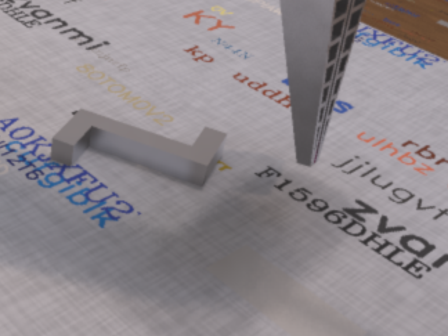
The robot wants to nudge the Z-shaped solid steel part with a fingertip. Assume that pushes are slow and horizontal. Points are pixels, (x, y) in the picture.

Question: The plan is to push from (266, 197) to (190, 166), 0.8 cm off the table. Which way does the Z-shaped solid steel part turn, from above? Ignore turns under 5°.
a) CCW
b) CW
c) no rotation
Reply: c
